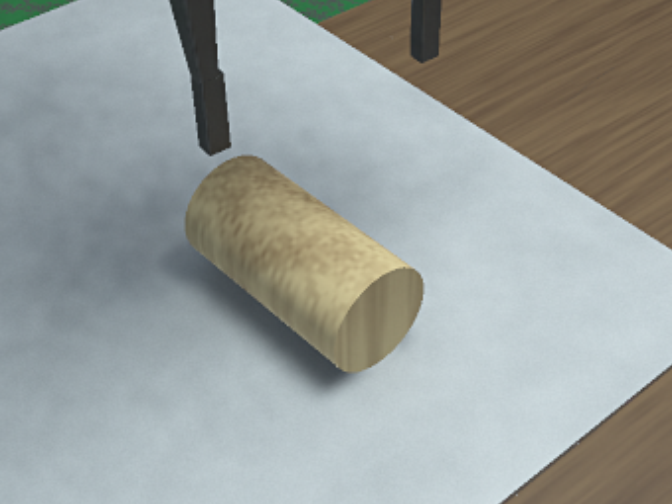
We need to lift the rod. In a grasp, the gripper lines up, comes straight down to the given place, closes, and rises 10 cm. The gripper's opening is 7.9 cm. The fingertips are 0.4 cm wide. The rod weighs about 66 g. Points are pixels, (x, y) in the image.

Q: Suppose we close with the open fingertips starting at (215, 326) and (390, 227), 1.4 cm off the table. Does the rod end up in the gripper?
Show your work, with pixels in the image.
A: Way in: clear.
The fingers overlap it by 2.8 cm from their tips.
Width at the pads: 4.1 cm
Once gripped, the pads press on it head-on.
Weight: about 66 g
Center of mass: (301, 259), 0.2 cm horizontally from the middle of where it's gripped
The pads can hold that.
Answer: Yes.
